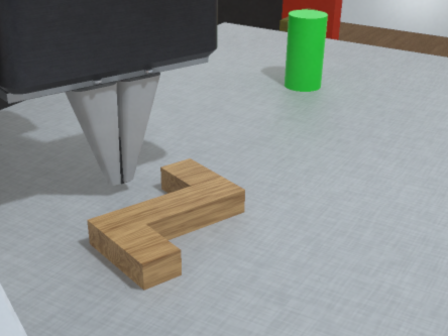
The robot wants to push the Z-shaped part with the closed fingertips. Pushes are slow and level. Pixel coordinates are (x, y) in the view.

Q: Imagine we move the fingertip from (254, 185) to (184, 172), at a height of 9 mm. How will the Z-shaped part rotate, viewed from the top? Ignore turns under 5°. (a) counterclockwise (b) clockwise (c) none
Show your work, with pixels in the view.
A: In the view, it goes mostly left.
The center of mass is at (170, 215).
The push's line passes above the center of mass.
Pushing left, above the center of mass, turns it counterclockwise.
Answer: a
